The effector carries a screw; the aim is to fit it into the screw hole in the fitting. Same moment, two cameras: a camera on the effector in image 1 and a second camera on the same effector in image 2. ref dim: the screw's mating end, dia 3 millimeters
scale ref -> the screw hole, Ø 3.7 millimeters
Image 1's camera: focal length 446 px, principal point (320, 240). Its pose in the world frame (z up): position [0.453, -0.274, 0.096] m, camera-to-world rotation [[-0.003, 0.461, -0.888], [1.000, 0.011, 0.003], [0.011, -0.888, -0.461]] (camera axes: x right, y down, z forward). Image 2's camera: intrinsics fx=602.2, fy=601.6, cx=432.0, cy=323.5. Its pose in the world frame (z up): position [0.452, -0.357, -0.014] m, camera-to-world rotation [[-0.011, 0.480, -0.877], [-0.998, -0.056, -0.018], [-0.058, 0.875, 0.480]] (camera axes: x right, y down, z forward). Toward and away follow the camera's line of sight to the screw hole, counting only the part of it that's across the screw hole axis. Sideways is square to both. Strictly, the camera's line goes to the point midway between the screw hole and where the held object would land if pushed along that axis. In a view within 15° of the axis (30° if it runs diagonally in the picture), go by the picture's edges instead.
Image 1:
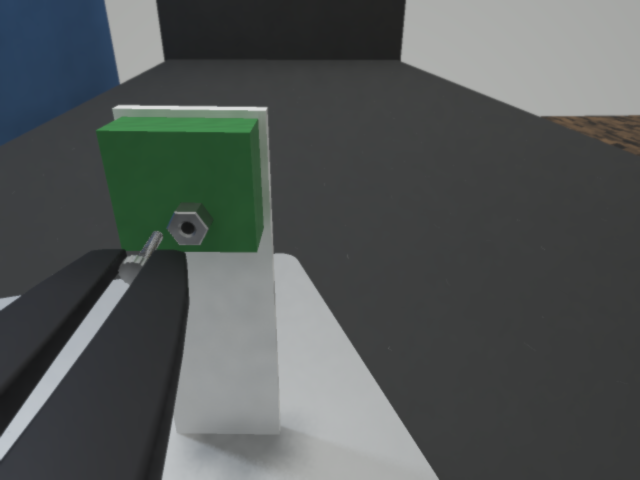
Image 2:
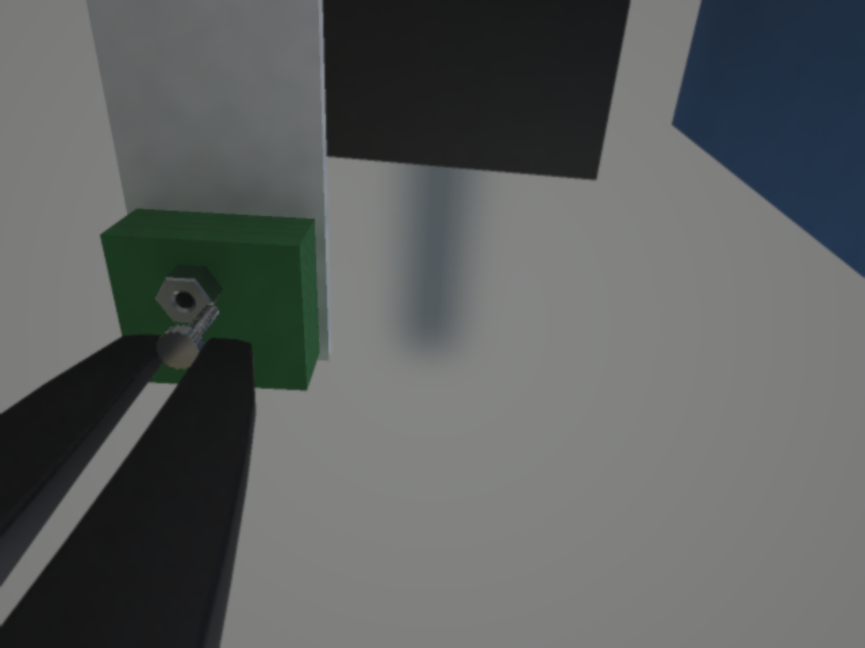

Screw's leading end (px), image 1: (157, 235)
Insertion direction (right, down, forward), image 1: [0.01, -0.46, 0.89]
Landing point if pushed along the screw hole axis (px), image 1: (162, 229)
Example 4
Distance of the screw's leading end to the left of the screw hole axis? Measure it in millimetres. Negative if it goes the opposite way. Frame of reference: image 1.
5.3
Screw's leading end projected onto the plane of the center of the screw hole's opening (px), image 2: (217, 302)
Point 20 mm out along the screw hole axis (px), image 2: (139, 354)
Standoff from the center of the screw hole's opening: 3.5 mm
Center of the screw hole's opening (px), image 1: (187, 229)
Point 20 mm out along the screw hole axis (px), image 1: (163, 267)
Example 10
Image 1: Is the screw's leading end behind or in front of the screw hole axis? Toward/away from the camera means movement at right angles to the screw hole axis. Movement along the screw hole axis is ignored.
Behind
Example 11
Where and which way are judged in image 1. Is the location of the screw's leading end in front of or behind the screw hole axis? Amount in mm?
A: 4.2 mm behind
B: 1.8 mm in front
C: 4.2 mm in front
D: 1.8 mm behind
A
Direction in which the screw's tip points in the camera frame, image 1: [0.01, -0.53, 0.85]
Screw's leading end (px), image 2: (211, 310)
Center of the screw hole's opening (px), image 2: (183, 301)
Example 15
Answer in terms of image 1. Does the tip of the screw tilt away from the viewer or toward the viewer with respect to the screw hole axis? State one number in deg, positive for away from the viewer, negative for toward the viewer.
-4
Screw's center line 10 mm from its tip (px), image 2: (193, 332)
